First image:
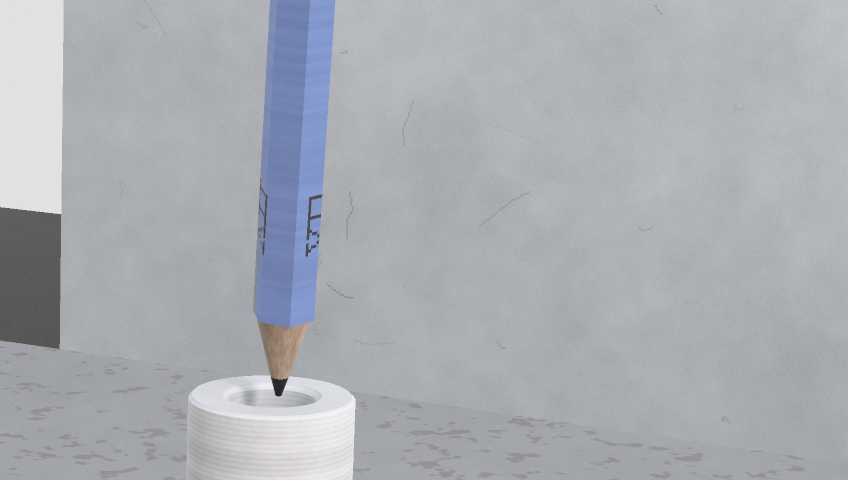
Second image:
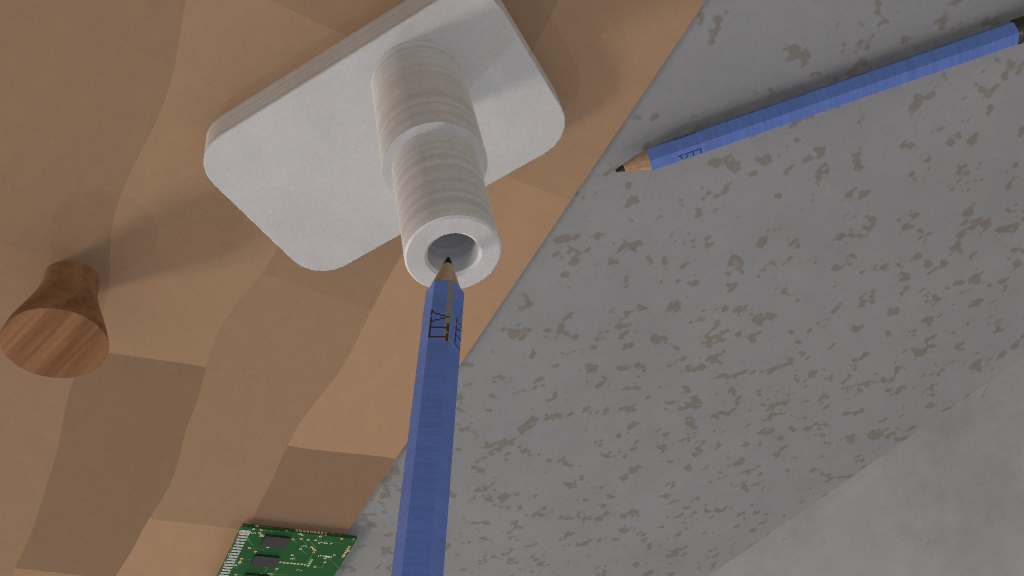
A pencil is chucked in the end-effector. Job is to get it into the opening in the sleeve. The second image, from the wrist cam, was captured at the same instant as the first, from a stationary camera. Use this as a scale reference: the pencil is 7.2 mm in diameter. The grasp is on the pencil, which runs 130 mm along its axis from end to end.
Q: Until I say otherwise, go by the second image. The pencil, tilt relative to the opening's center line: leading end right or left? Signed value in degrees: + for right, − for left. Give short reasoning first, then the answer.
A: Leading end at (448, 258)
50 mm back along its center line: (427, 469)
If it were straight, that would be at (489, 468)
The difference has a component of 60.9 px left
At about 6.58 px/mm, that's 60.9 / 6.58 = 9.3 mm
Its back end leans asin(9.3 / 50) = 11° that way, so its leading end points right
So: 11
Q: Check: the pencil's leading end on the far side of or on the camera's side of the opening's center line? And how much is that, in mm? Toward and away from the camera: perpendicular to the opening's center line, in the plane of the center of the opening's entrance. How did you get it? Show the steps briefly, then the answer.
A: The second image: leading end at (448, 258), opening at (453, 255)
The first image: leading end at (278, 395), opening at (272, 394)
Let g be the gap along the axis, d the offset away from the second image's camera, and s the offset to the right in the second image
s ≈ -1.1 mm
In the second image it looks 0.4 mm out along the axis: 0.65 g + 0.76 d = 0.4
In the first image it looks 0.0 mm out along the axis: 0.97 g + 0.08 d + 0.24 s = 0.0
Solving: g = 0.2 mm, d = 0.3 mm
So: far side, 0.3 mm
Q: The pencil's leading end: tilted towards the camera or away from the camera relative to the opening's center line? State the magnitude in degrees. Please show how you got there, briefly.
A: If it were straight, the pencil would be seen about 41° from end-on
It's seen about 40° from end-on
Its back end leans 41 - 40 = 1° towards the camera, so its leading end points away from the camera
So: away, 1 deg
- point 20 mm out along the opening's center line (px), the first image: (277, 221)
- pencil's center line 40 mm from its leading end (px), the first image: (299, 53)
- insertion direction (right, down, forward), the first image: [-0.04, 0.98, 0.17]
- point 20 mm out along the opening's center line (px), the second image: (468, 327)
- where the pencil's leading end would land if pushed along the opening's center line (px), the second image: (448, 257)
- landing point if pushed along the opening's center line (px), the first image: (278, 397)
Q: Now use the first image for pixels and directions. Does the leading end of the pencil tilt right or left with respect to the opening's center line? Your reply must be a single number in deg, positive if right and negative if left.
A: -2
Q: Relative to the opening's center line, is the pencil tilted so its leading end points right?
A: no
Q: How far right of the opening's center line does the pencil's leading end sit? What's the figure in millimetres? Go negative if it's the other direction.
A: 0.7
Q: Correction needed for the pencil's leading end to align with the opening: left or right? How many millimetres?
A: left, 0.7 mm
